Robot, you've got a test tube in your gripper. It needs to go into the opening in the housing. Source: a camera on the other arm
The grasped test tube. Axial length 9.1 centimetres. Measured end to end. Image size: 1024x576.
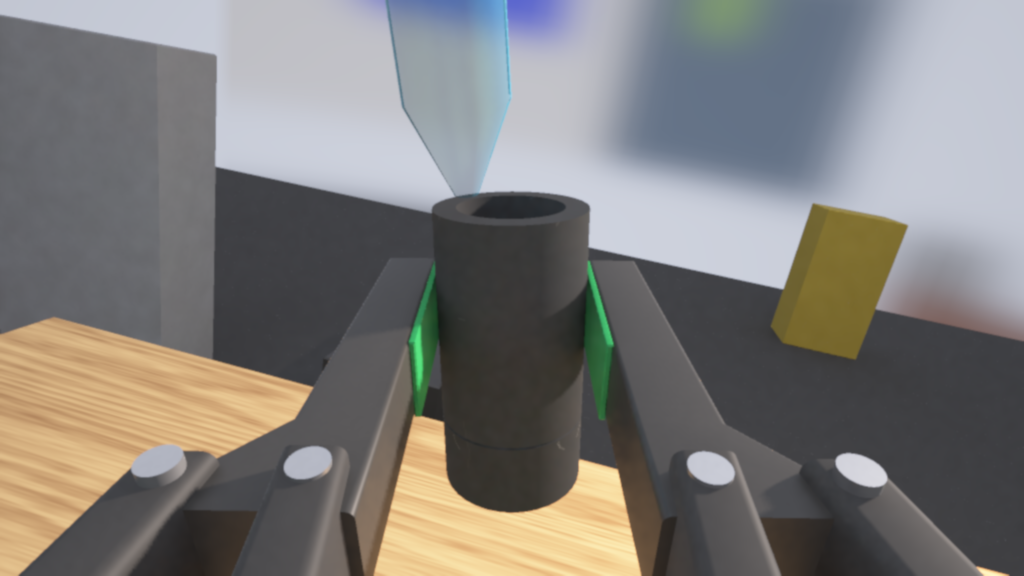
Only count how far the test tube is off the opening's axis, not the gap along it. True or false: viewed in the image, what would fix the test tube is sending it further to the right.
True
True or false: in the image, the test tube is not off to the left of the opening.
False
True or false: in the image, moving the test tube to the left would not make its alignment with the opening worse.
False
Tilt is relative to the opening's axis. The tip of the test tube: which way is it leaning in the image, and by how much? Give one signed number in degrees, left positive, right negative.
-3°
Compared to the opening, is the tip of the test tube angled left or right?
Right.
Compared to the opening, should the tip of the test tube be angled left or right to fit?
Left.
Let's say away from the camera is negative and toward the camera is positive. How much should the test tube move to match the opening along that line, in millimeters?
-4 mm
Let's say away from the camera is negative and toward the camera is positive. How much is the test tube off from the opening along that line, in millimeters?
+4 mm
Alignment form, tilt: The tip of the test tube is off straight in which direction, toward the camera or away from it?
The tip is off straight by 11° away from the camera.
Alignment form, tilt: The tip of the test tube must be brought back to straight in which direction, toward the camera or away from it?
The tip must be brought back 11° toward the camera.
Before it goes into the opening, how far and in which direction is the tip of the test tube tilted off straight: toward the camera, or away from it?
11° away from the camera
